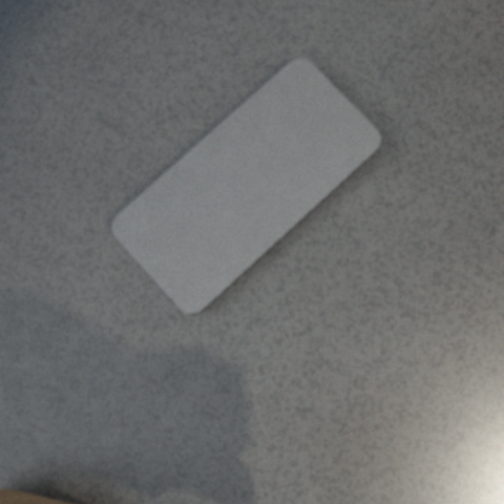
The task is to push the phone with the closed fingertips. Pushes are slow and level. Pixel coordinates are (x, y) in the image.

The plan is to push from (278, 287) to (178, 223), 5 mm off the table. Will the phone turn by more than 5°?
Yes

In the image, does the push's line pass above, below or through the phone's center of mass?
Below it

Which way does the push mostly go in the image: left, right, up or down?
left
